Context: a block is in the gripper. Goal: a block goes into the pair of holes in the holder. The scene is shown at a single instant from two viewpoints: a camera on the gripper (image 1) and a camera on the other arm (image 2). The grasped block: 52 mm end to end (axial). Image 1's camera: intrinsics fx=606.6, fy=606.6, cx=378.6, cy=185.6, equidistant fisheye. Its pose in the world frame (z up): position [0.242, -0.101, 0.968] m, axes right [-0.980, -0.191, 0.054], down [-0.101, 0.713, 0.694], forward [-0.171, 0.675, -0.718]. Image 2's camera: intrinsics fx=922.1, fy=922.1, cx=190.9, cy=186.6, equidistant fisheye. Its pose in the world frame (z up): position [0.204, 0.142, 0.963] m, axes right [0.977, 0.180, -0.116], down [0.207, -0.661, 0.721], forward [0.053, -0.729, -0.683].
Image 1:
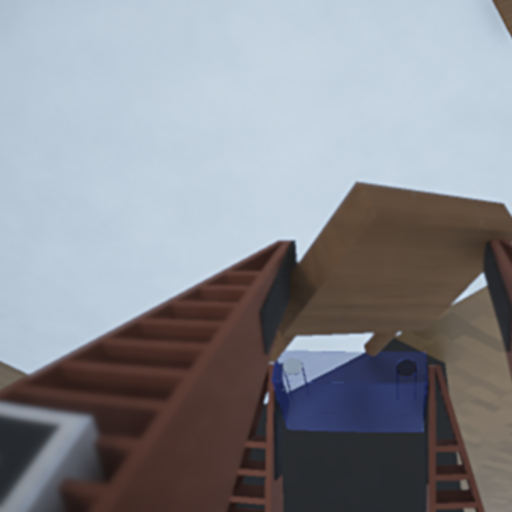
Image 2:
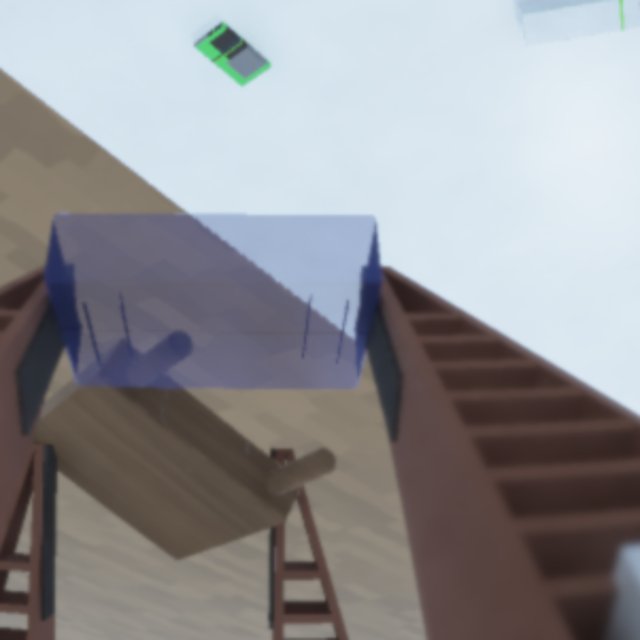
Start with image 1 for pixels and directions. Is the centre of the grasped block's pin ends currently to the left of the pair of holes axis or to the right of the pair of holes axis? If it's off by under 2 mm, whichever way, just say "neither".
Left
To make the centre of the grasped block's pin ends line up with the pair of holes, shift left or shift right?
Right
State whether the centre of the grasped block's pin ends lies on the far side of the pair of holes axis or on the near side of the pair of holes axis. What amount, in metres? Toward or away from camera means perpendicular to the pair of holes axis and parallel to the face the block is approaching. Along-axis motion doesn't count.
0.0013 m to the near side
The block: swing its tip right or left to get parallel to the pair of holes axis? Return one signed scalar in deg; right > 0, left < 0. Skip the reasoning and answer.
+32
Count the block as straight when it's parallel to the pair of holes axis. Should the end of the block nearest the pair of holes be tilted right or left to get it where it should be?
right
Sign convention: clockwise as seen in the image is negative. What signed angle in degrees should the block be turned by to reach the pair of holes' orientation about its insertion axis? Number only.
-26
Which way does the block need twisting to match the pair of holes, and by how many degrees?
Clockwise, 26°
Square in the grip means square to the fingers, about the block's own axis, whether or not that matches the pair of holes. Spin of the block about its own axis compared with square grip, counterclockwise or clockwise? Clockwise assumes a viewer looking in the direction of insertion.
Counterclockwise
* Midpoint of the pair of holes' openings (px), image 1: (349, 366)
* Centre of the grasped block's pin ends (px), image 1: (321, 353)
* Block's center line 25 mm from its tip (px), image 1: (375, 293)
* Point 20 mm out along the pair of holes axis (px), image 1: (343, 319)
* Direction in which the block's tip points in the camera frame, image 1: [-0.51, 0.69, 0.52]
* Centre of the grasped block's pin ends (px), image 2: (257, 402)
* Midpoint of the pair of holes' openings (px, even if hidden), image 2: (217, 357)
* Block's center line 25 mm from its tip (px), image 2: (175, 448)
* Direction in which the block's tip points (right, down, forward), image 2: [0.50, -0.49, -0.72]
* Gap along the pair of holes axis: 0.0095 m
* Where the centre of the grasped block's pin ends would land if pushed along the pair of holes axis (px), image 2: (258, 373)
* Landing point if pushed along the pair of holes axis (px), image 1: (325, 374)
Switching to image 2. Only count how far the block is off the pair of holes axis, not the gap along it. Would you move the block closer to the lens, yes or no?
No
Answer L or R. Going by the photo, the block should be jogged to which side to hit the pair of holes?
L
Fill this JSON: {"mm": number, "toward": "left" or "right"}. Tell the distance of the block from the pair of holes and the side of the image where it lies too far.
{"mm": 5.8, "toward": "right"}
